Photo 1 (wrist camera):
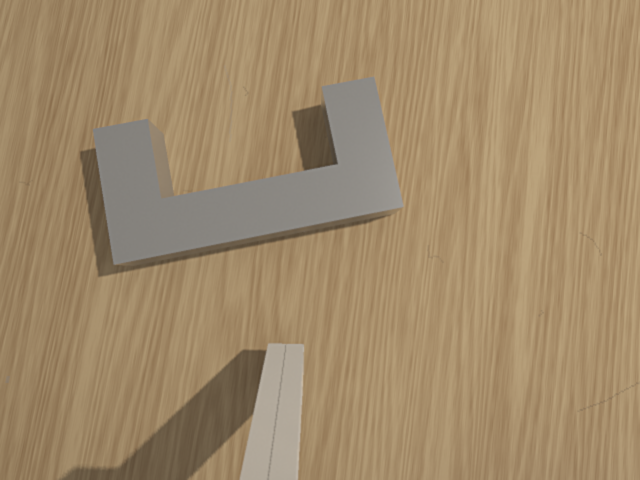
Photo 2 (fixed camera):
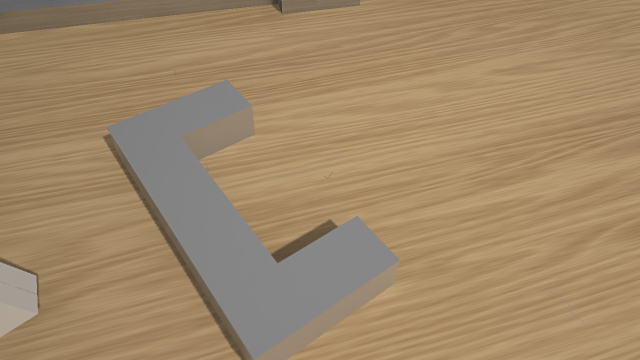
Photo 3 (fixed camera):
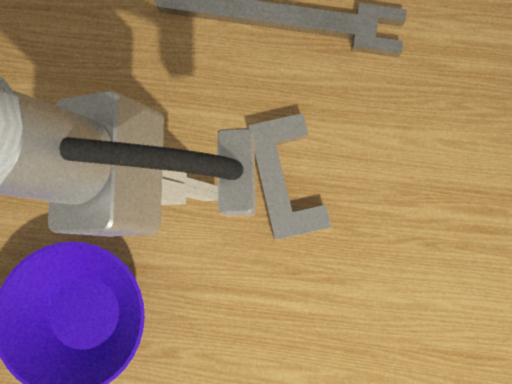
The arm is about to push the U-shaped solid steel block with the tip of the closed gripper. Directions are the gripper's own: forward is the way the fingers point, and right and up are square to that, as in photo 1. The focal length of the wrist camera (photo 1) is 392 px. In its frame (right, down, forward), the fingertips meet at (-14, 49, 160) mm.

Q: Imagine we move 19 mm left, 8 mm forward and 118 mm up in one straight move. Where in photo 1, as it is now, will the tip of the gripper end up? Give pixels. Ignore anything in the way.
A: (232, 43)

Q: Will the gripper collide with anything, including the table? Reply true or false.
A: false
